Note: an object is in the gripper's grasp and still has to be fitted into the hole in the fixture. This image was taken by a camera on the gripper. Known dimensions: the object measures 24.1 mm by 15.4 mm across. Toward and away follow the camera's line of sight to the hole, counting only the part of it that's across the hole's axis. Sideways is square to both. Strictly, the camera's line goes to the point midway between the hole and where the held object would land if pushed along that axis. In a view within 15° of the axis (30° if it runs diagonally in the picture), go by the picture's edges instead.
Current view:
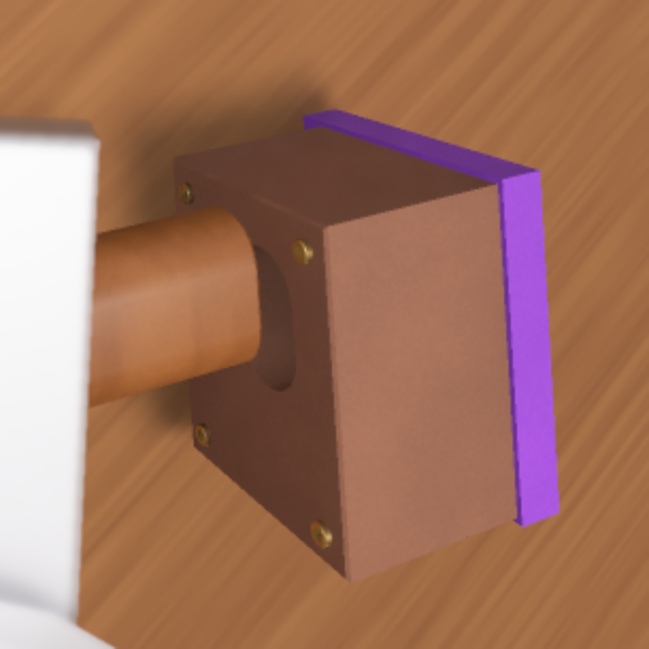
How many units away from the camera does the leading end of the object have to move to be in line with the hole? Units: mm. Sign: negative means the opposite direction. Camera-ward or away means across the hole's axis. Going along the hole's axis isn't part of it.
17.0

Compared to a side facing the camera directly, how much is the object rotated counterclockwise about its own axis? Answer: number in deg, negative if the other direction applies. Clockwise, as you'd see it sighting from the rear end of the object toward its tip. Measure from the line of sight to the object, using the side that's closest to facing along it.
-26

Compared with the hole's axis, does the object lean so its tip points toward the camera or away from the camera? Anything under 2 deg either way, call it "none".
none

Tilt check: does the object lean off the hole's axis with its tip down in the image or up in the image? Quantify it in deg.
0 deg

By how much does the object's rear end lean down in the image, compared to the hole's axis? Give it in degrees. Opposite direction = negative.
0

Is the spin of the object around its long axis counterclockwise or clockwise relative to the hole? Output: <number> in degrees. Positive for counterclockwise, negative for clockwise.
0
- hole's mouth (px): (264, 316)
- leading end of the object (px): (232, 281)
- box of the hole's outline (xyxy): [235, 244, 295, 390]
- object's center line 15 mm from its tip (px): (150, 303)
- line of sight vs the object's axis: 60 deg
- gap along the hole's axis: 13.7 mm
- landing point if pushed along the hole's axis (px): (303, 263)
